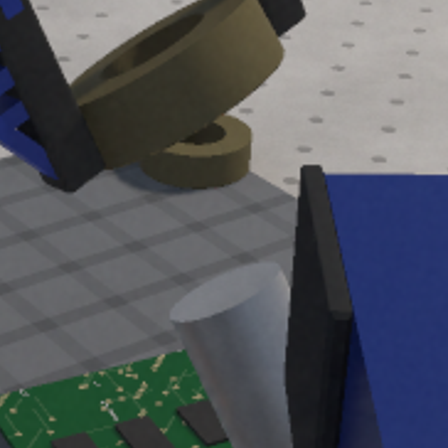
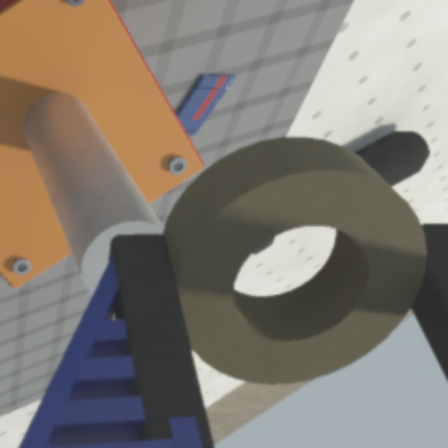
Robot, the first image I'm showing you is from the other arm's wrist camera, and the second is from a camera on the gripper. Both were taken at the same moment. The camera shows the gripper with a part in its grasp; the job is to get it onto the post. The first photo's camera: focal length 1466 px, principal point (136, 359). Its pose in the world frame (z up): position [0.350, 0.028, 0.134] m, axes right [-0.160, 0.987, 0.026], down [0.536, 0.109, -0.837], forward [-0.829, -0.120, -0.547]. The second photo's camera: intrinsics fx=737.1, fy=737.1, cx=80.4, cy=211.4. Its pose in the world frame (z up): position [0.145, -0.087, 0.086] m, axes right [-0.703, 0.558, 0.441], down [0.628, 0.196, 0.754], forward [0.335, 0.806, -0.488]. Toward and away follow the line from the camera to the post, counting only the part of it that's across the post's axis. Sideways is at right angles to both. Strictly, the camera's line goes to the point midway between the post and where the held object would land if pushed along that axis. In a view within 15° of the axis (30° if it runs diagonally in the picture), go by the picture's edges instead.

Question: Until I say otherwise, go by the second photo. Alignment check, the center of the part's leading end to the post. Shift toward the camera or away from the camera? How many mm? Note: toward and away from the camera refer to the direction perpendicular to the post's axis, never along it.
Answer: 4.7 mm away
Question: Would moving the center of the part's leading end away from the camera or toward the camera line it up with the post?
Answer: Away
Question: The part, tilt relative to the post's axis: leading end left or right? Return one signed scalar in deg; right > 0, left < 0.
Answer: +5.6
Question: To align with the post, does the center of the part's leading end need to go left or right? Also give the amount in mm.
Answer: 19.1 mm left
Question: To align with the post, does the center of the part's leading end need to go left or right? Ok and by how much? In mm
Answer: 19.1 mm left
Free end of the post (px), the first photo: (224, 291)
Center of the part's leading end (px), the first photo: (187, 108)
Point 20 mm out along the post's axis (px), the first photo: (160, 153)
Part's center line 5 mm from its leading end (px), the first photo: (168, 77)
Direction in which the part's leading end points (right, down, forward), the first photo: [0.51, 0.79, 0.33]
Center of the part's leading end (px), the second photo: (273, 243)
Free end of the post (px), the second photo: (128, 263)
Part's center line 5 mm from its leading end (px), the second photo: (287, 264)
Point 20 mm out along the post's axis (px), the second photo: (168, 340)
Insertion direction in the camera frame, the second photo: [-0.22, -0.47, 0.86]
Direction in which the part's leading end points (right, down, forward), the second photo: [-0.11, -0.48, 0.87]
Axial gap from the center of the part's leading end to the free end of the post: 20.7 mm
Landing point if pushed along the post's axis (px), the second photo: (215, 177)
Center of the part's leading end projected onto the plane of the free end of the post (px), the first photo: (247, 240)
